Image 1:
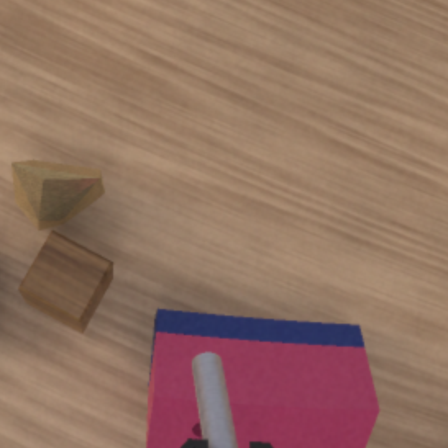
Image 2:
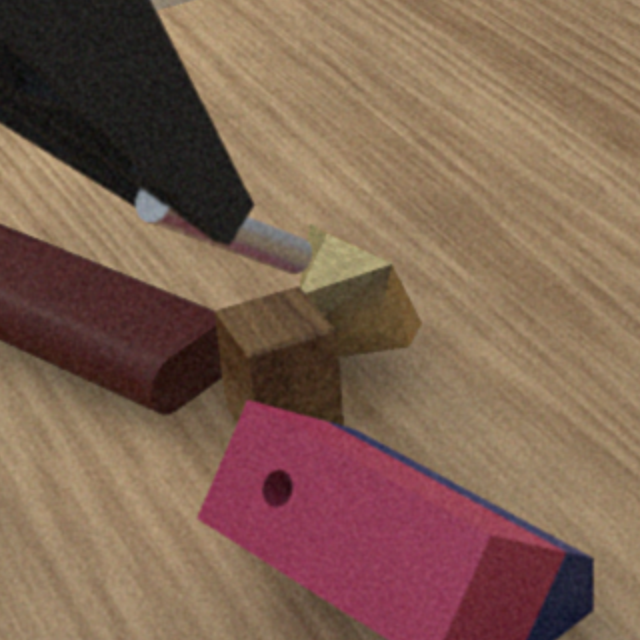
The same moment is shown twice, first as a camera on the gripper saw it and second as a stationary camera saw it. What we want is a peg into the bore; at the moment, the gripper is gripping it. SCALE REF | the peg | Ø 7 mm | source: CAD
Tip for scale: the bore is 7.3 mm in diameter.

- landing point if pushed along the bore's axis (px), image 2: (345, 274)
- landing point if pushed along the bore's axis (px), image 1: (205, 319)
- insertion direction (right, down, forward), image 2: [0.65, 0.19, 0.74]
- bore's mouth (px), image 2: (277, 488)

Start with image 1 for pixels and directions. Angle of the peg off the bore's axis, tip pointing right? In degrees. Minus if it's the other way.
-6

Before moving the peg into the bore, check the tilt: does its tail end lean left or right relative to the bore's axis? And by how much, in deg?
right, 6 degrees
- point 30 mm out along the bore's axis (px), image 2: (175, 465)
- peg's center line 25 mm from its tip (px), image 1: (220, 443)
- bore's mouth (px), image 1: (205, 429)
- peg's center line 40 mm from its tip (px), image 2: (169, 207)
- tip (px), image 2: (296, 255)

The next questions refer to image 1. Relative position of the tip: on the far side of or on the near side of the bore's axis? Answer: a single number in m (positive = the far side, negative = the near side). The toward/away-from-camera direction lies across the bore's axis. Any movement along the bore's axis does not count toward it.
-0.0426

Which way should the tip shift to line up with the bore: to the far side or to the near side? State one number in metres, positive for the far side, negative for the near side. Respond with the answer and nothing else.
0.0426
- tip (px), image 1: (206, 363)

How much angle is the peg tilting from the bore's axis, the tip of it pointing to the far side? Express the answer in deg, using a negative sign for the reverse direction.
0
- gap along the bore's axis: 0.0157 m

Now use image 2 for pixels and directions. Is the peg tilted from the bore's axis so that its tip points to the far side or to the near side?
far side

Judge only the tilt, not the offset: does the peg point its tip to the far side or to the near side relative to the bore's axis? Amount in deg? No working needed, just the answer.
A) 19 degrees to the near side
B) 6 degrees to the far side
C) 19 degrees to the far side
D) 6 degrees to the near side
B
